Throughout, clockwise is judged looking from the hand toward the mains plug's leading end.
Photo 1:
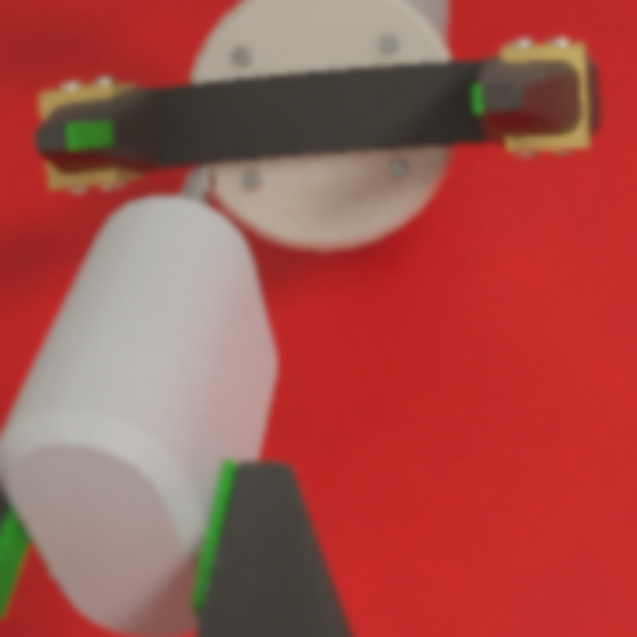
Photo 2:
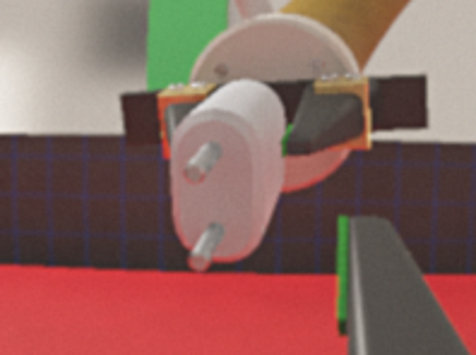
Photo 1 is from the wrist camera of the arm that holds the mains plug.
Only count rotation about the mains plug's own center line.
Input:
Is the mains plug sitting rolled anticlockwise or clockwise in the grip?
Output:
anticlockwise
